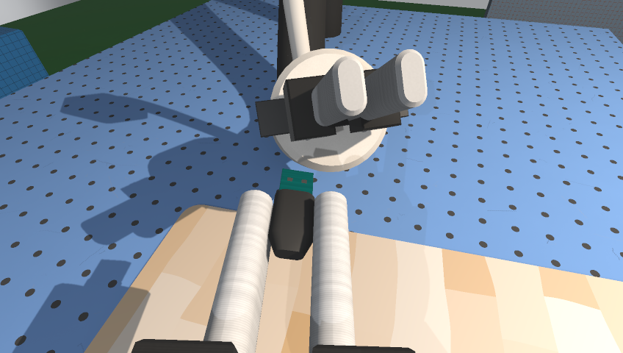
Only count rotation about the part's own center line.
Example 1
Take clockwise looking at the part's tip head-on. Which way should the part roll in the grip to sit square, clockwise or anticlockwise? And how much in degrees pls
10° clockwise
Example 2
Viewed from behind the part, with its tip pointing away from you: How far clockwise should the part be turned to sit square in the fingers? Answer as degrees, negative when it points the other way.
-10
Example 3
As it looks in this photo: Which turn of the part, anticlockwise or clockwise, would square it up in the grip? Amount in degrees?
10° anticlockwise
